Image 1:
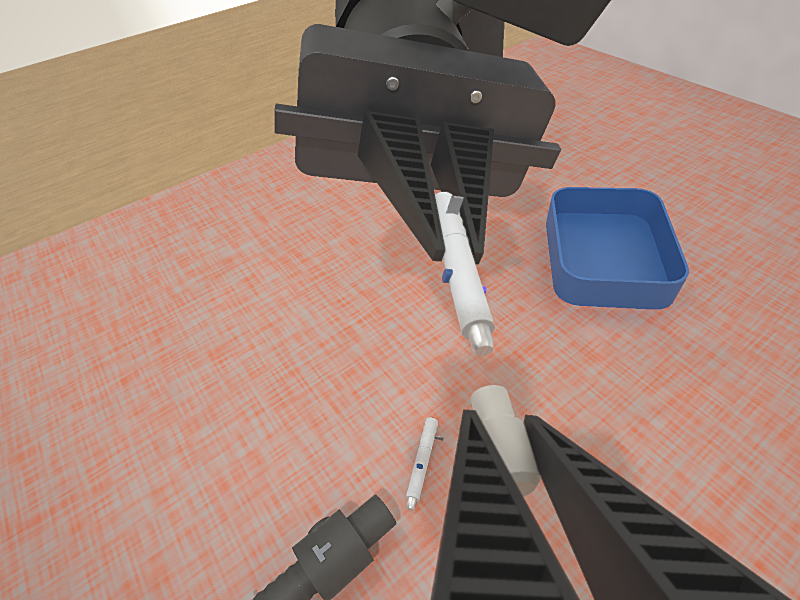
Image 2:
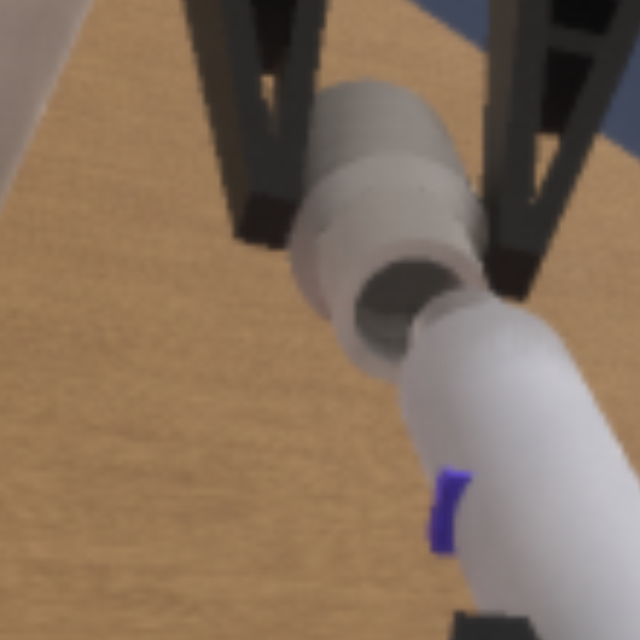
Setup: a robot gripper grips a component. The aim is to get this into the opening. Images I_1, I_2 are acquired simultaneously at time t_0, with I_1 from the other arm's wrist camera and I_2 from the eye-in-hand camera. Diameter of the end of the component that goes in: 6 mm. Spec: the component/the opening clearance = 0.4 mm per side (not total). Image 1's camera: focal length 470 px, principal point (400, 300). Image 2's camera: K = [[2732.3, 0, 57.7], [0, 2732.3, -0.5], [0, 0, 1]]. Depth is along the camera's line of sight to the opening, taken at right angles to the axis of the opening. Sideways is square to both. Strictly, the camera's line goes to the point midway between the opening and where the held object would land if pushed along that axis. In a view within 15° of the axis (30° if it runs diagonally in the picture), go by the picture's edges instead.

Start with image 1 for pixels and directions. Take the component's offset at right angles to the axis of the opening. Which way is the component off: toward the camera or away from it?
Toward the camera, 4 mm.
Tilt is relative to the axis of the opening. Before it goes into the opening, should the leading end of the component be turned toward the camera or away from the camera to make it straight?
toward
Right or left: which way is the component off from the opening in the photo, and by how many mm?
Right, 2 mm
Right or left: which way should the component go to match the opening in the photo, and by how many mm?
Left, 2 mm
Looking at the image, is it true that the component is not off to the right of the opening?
No
